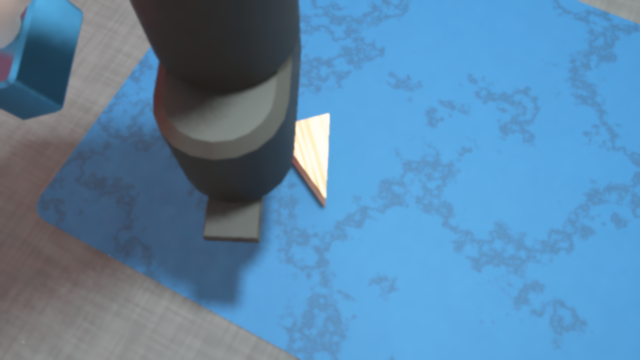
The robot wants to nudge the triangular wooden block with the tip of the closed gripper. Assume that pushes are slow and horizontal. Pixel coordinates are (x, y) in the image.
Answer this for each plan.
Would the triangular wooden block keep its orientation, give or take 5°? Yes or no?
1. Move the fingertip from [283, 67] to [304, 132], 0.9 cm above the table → Yes
